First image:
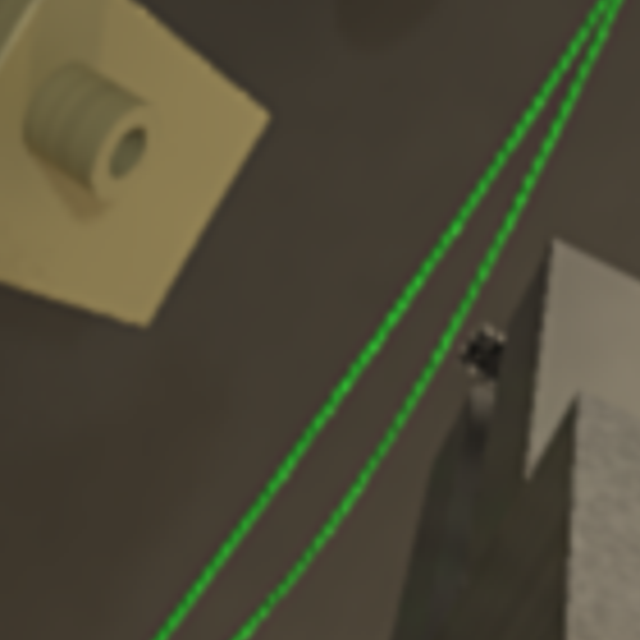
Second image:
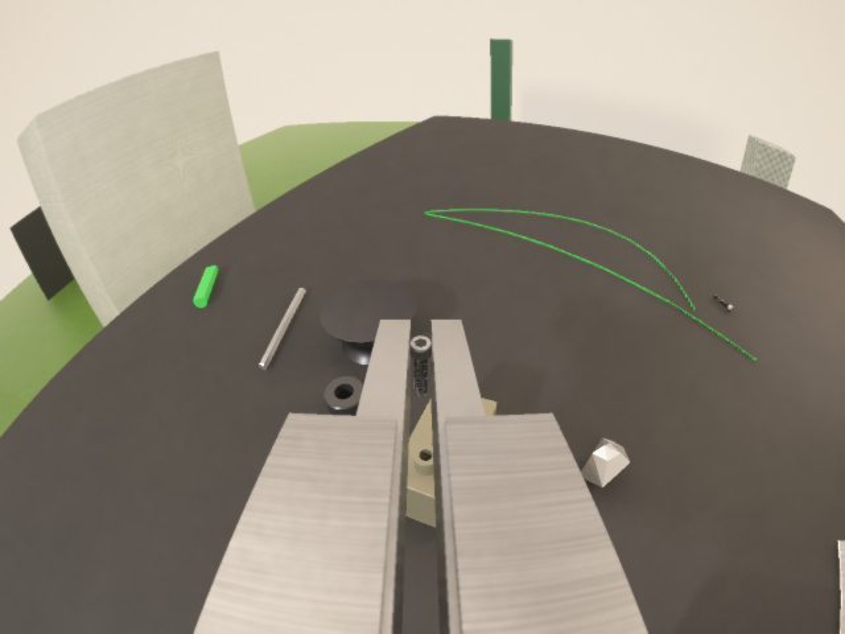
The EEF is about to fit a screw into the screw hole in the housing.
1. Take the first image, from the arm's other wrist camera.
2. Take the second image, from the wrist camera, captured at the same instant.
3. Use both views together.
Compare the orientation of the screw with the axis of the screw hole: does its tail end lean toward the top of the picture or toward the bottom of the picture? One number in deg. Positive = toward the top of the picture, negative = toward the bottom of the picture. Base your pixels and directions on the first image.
-3
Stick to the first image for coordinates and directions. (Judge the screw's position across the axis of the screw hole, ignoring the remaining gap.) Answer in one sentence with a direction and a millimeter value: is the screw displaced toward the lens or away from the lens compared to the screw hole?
It is displaced 3.1 mm away from the lens.
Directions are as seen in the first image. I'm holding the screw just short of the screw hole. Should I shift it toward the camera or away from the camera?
I should shift it toward the camera.
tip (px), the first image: (470,343)
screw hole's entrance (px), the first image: (128,152)
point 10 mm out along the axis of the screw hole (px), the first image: (215,207)
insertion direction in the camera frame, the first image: [-0.86, -0.49, 0.15]
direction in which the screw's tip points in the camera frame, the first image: [-0.83, -0.54, 0.13]
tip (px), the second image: (420,392)
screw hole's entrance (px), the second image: (425,455)
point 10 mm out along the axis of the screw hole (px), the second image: (424,441)
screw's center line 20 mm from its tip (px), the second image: (420,346)
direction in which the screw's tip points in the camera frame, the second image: [0.00, 0.75, 0.66]
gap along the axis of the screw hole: 34.2 mm
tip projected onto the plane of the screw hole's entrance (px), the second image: (425,447)
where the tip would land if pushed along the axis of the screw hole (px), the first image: (150,148)
